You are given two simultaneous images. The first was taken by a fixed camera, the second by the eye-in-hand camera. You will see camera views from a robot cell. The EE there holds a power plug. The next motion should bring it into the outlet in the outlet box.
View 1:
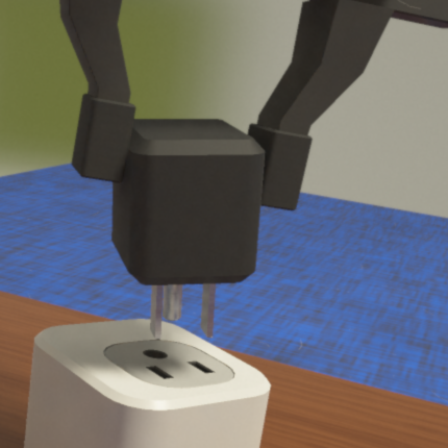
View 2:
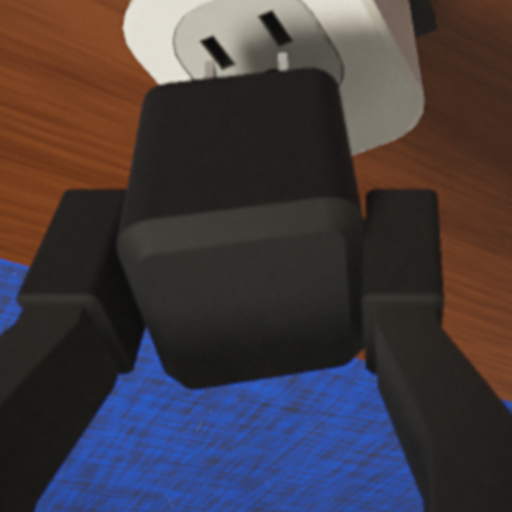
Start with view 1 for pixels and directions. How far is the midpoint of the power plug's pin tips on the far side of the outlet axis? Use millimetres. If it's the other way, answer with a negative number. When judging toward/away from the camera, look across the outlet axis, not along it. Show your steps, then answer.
View 1: tip at [176, 326], outlet at [168, 362]
View 2: tip at [252, 92], outlet at [260, 60]
Let g be the gap along the axis, d the offset away from view 1's camera, and s the offset to the right in view 1
s ≈ 0.7 mm
In view 1 it looks 9.1 mm out along the axis: 0.94 g + 0.34 d = 9.1
In view 2 it looks 6.1 mm out along the axis: 0.61 g + 0.79 d - 0.03 s = 6.1
Solving: g = 9.5 mm, d = 0.4 mm
So: 0.4
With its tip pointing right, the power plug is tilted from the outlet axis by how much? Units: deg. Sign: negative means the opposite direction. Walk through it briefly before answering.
Tip at [176, 326]
30 mm back along its center line: [182, 209]
If it were straight, that would be at [193, 208]
The difference has a component of 11.2 px left
At about 4.21 px/mm, that's 11.2 / 4.21 = 2.7 mm
Its back end leans asin(2.7 / 30) = 5° that way, so its tip points right
So: 5
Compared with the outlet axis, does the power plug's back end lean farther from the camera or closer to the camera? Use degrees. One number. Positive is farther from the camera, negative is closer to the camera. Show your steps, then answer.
If it were straight, the power plug would be seen about 72° from end-on
It's seen about 69° from end-on
Its back end leans 72 - 69 = 3° closer to the camera, so its tip points farther from the camera
So: -3
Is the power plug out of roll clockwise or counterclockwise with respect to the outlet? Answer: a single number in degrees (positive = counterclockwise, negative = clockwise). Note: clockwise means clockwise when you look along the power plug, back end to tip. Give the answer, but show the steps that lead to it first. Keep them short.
Across its tip, its midline runs from [148, 327] to [204, 325]
Matched to the outlet, that would run from [153, 331] to [199, 321]
So it's rolled about 24° clockwise
So: -24
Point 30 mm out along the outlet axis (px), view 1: [185, 246]
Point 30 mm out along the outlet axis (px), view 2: [246, 171]
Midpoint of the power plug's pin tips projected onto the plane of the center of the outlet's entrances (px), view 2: [256, 61]
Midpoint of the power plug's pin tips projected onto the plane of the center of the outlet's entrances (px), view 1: [171, 362]
